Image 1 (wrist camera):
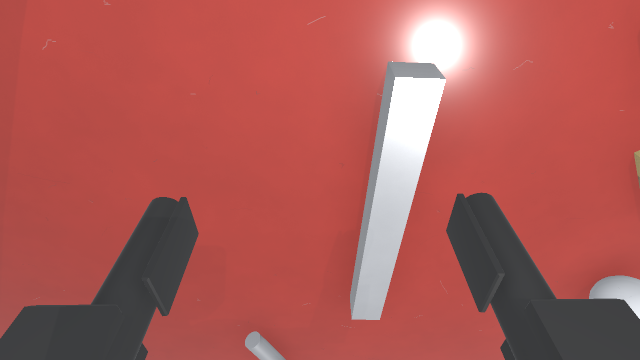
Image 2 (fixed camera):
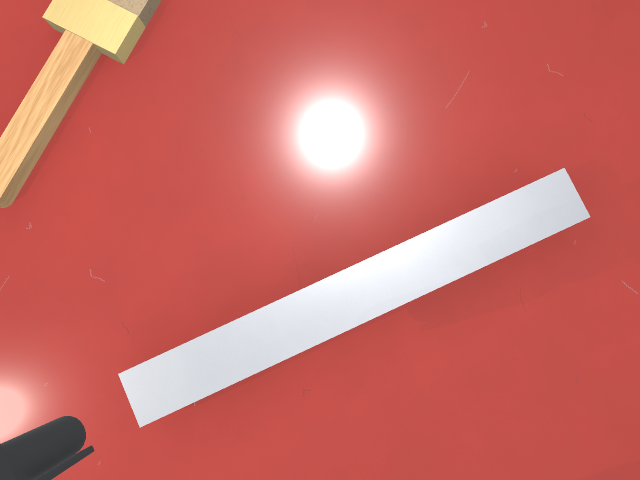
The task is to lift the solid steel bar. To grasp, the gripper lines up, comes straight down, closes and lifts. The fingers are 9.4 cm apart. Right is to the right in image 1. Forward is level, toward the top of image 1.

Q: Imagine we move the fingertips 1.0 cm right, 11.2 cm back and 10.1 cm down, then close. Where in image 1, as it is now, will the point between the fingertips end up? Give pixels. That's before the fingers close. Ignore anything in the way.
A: [332, 228]

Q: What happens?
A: A finger hits the solid steel bar on the way in.
